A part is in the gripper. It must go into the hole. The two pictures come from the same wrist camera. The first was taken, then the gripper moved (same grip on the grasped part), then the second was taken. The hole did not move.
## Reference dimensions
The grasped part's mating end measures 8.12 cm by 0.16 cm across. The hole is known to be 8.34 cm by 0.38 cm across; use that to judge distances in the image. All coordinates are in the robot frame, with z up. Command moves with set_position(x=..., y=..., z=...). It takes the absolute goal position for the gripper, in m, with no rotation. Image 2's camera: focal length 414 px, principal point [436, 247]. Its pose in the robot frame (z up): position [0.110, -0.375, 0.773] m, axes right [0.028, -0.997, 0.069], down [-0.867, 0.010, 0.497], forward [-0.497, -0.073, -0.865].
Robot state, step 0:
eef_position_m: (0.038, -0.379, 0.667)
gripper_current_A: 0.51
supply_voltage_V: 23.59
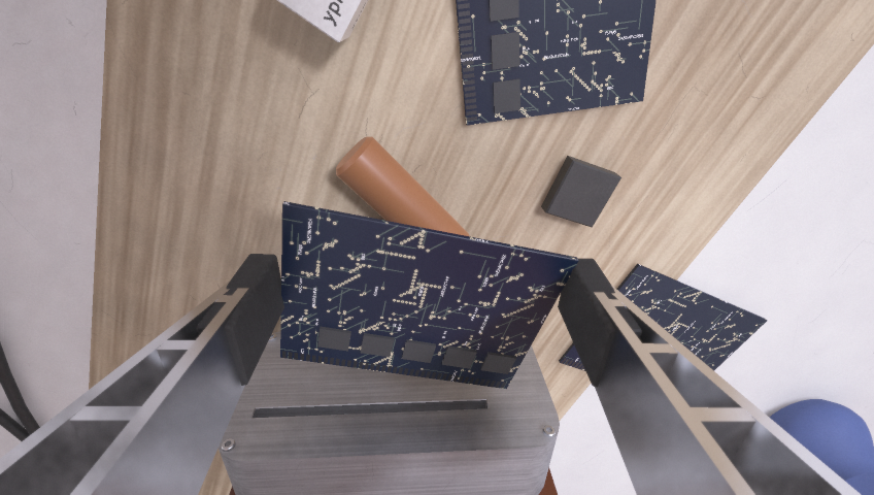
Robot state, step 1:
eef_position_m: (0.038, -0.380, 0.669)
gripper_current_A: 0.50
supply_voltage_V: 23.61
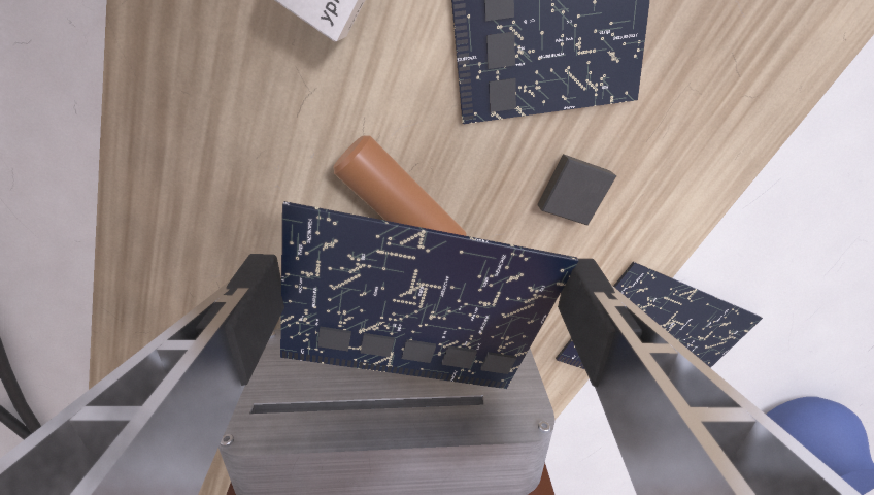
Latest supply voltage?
23.61 V

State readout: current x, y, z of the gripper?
(0.038, -0.380, 0.669)

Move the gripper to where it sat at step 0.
set_position(x=0.038, y=-0.379, z=0.667)
